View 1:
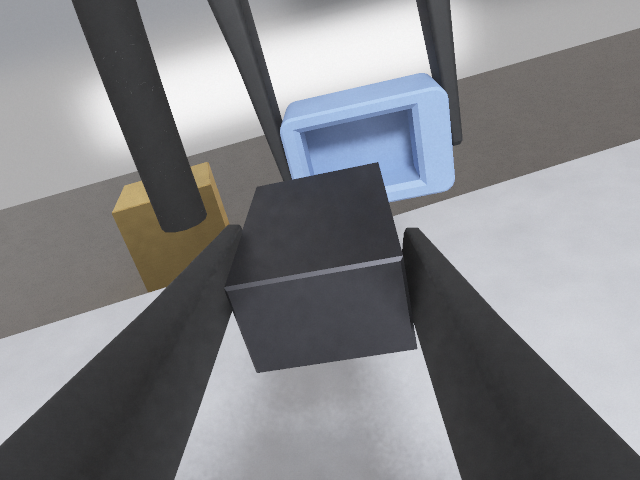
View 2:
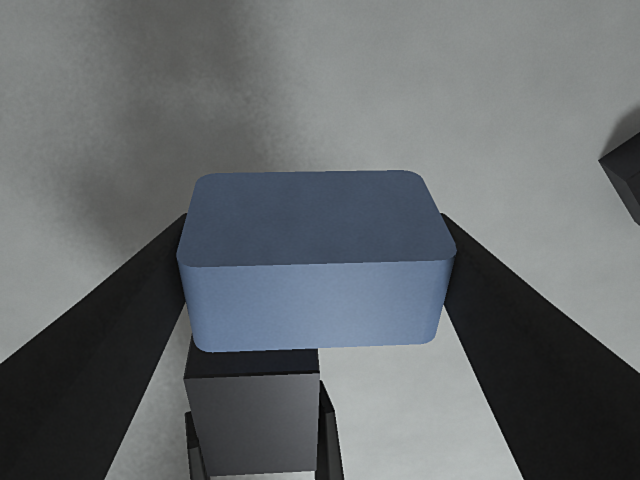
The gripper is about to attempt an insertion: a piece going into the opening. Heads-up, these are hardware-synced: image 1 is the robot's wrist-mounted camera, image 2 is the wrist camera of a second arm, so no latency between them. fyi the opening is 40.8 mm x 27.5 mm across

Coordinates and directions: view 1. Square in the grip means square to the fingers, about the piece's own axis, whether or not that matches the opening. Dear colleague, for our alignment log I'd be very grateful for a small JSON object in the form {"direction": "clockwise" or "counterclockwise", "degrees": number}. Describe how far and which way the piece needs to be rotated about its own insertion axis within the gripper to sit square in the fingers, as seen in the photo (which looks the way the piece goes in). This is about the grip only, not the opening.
{"direction": "clockwise", "degrees": 13}

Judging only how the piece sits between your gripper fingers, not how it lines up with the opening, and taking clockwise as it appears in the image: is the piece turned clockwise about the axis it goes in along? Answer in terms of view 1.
No

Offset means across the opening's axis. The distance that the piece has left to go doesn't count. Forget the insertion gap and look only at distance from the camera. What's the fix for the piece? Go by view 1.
Move it toward the camera.

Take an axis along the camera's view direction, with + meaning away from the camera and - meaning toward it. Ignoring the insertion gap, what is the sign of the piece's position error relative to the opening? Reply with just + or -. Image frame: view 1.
+

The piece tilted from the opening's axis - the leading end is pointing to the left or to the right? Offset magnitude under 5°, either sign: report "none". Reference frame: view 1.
none
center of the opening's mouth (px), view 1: [361, 158]
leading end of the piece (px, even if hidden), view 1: [325, 210]
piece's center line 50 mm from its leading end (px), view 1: [324, 298]
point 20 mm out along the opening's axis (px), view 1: [365, 178]
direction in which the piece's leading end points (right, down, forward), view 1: [0.03, -0.50, 0.86]
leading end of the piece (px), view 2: [253, 339]
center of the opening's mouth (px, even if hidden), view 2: [302, 295]
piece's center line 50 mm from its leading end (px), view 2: [261, 428]
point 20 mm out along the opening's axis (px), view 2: [302, 344]
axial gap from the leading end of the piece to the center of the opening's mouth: 25 mm
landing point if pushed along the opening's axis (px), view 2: [248, 281]
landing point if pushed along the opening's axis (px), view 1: [325, 182]
